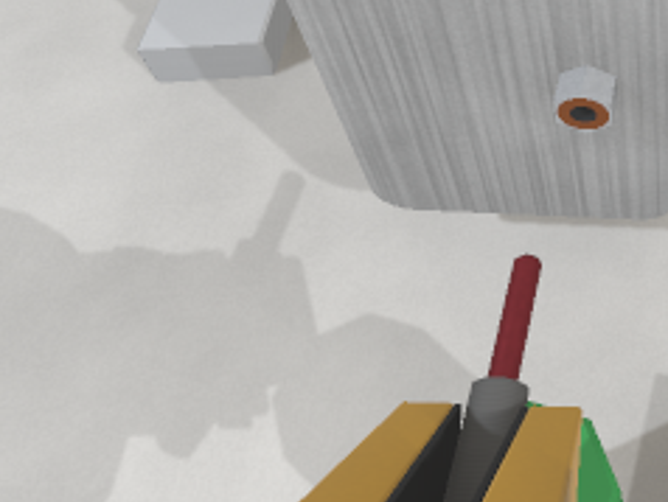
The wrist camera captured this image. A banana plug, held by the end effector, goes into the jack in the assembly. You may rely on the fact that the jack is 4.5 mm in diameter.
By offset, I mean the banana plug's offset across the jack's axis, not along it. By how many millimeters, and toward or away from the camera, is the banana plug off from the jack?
1.3 mm toward the camera.
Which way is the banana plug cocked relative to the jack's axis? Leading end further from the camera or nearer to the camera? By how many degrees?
0°
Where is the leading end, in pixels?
(528, 259)
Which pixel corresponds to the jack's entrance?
(583, 114)
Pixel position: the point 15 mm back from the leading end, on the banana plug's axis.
(505, 364)
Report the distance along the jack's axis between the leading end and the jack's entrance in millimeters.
27.2 mm
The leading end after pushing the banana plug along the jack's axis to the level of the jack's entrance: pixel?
(562, 106)
